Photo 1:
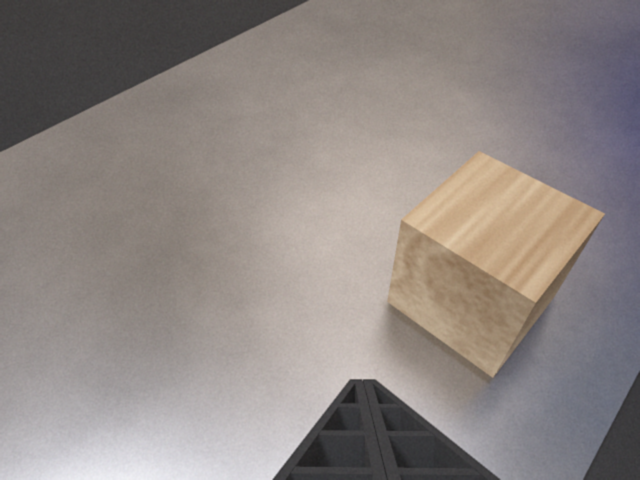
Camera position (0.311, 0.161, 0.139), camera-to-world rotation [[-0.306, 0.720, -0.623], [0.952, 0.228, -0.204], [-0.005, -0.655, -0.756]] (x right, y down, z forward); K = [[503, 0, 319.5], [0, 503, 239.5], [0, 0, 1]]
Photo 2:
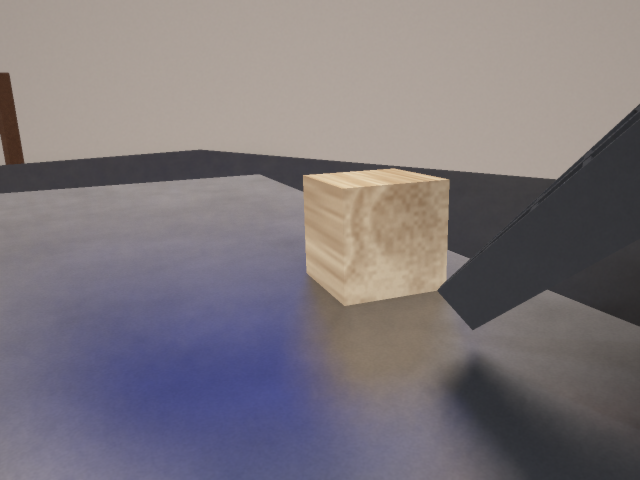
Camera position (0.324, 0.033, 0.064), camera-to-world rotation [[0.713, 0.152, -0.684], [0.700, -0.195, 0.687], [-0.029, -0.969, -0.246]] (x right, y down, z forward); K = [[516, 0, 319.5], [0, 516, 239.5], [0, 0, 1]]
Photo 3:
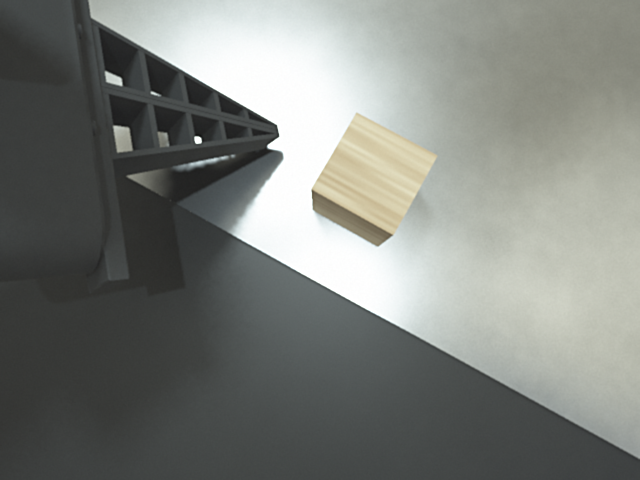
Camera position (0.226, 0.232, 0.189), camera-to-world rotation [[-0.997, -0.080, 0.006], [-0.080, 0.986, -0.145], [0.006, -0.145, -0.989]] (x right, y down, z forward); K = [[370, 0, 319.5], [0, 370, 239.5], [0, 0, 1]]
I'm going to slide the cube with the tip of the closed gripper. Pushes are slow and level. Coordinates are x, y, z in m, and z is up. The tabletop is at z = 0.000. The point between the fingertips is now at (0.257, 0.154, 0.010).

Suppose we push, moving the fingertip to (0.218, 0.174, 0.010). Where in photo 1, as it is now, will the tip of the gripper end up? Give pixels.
(456, 306)

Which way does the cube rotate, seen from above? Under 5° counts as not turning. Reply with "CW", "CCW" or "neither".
neither

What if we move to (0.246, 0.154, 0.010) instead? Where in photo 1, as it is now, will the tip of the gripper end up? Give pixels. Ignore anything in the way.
(372, 369)

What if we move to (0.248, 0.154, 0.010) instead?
(370, 377)

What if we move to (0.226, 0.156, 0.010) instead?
(392, 312)
